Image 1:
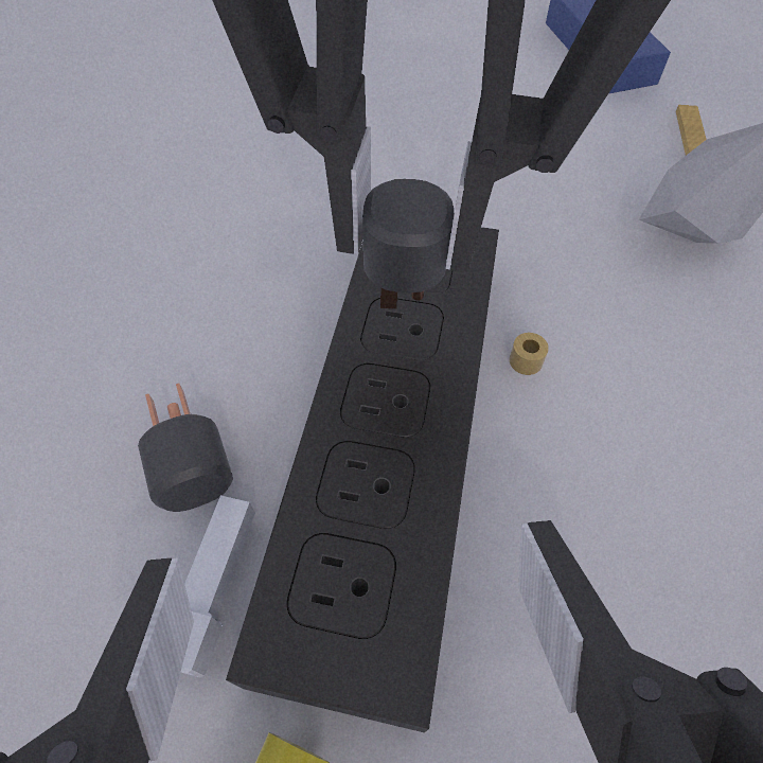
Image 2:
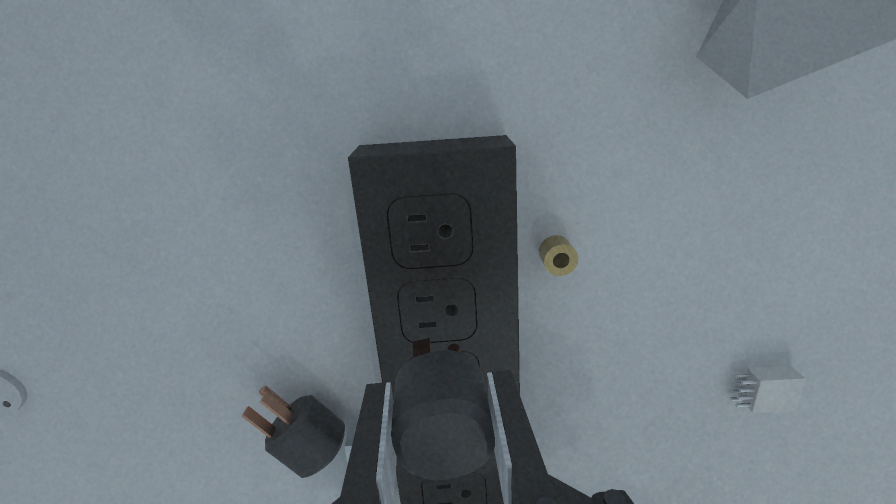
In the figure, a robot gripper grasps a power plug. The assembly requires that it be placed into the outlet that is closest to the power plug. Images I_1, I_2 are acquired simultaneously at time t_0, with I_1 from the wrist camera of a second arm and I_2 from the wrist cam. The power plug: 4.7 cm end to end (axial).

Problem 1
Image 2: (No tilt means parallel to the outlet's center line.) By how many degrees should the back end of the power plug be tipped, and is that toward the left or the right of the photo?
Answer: 1.9°, toward the left.

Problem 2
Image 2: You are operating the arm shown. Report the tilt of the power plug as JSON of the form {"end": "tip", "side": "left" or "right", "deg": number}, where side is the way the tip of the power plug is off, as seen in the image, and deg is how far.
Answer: {"end": "tip", "side": "left", "deg": 1.9}

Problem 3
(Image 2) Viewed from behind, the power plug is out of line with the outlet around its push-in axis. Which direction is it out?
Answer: Counterclockwise

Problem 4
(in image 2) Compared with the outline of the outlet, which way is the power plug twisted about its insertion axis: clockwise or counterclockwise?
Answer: It's twisted counterclockwise.

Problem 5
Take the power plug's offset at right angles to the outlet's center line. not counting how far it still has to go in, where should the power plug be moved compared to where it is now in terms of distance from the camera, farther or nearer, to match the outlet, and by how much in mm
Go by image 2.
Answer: nearer, 3.2 mm

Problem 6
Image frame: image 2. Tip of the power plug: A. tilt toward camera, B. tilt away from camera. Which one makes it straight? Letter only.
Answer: B

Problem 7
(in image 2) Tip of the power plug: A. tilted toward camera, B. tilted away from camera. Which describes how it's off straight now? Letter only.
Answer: A

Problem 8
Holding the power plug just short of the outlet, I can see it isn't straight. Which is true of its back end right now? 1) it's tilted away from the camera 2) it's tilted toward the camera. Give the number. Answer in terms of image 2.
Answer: 1
